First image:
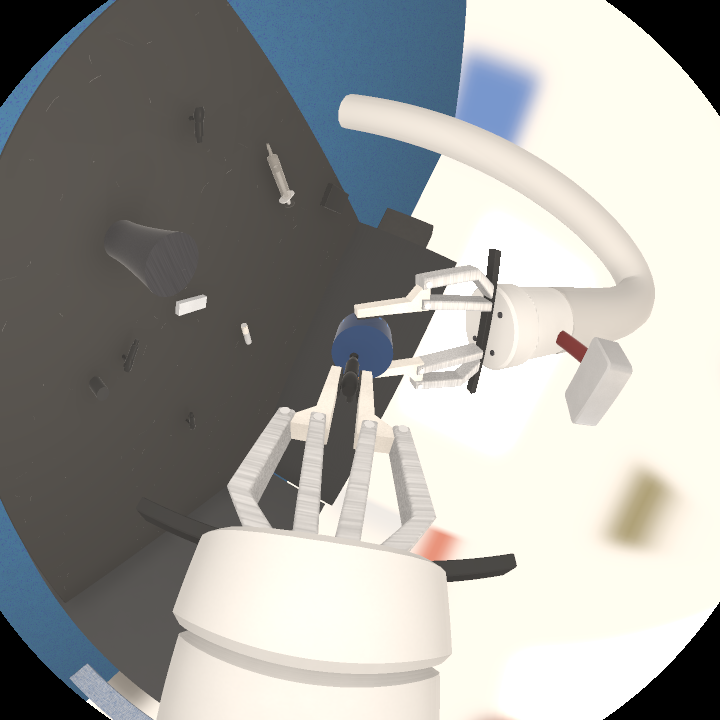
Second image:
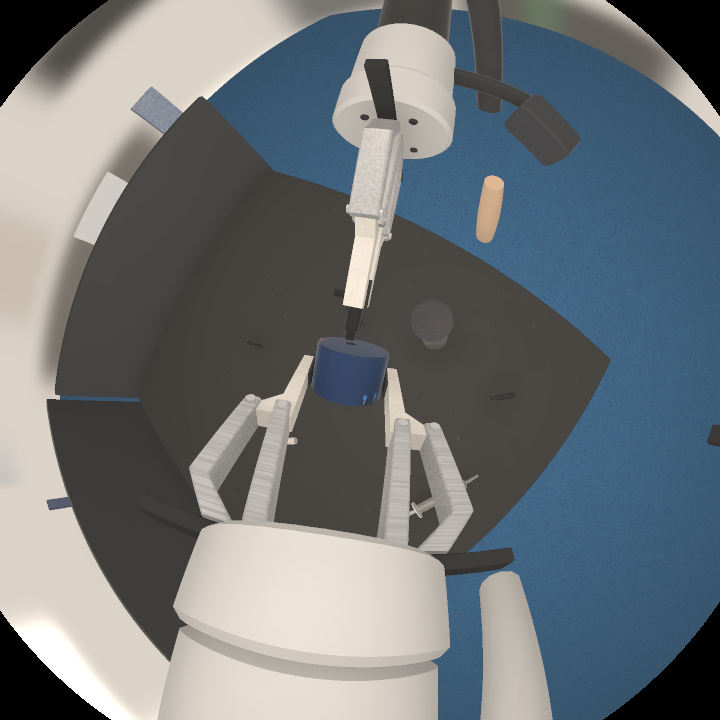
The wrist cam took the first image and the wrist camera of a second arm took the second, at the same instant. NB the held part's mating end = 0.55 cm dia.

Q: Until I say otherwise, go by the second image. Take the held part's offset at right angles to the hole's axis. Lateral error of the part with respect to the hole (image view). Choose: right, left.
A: Left
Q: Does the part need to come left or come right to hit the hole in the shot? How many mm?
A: Right, 1 mm
